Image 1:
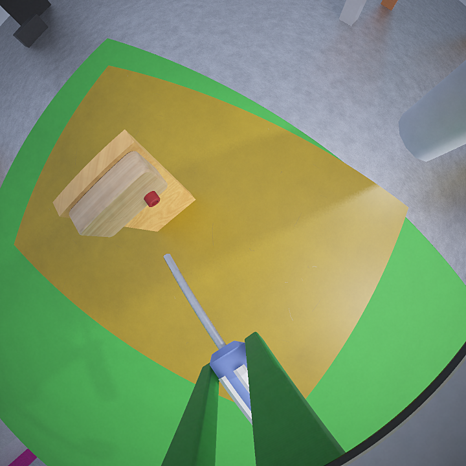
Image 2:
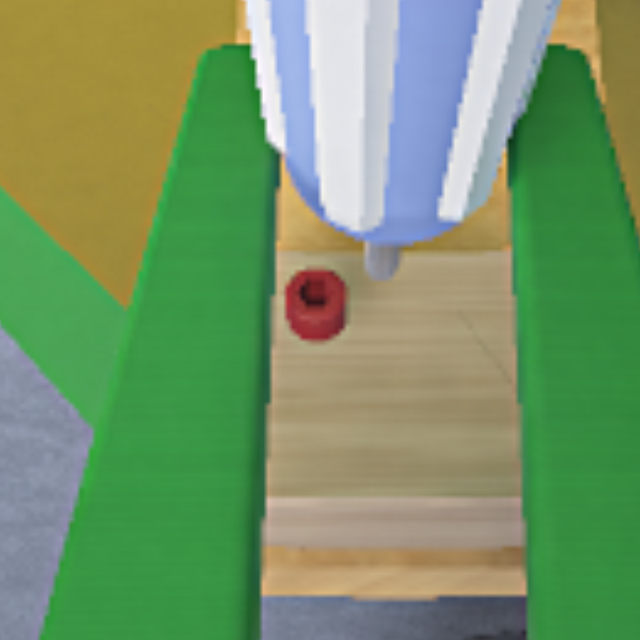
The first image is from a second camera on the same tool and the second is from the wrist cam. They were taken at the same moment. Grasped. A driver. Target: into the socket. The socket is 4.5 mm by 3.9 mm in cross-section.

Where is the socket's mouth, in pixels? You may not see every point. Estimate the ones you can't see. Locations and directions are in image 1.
x=154, y=203
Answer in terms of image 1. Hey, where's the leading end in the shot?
x=166, y=255
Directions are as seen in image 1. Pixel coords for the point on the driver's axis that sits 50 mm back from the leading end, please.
x=223, y=348
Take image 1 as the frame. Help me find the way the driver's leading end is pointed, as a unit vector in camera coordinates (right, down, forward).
[-0.55, -0.73, 0.41]
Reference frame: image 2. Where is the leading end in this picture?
x=381, y=264
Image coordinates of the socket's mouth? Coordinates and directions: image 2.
x=315, y=292
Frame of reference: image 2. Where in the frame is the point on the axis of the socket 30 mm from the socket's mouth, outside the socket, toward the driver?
x=305, y=151
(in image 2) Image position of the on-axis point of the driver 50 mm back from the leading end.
x=392, y=144
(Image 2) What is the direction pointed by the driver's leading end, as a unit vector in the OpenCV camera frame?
[-0.02, 0.30, 0.95]
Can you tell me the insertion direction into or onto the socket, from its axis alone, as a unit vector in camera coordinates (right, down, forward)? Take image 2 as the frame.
[0.00, 0.62, 0.79]
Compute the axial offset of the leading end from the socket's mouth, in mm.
29 mm
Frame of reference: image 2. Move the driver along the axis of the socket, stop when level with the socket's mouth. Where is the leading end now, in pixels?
x=383, y=391
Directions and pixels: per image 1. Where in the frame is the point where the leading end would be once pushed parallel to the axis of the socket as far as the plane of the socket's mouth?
x=133, y=209
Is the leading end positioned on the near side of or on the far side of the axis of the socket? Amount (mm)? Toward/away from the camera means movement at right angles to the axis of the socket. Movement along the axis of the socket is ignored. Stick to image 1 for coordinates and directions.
Near side, 11 mm
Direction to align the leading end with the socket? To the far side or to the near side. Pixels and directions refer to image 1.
Far side
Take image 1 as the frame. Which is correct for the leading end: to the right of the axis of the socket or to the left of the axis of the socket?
Left
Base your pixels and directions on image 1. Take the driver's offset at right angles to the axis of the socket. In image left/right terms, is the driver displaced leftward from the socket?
Yes
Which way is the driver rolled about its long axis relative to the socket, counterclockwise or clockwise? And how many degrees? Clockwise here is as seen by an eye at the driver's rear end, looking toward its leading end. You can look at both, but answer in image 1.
Unclear from this view: somewhere between 34° clockwise and 8° counterclockwise. A closer look or another angle would help.
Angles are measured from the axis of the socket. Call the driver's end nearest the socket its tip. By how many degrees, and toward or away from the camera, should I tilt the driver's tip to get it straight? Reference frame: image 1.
20 degrees, toward the camera.
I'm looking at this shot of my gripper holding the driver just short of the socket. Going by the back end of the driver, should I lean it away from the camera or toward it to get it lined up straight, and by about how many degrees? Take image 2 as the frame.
Away from the camera, 21°
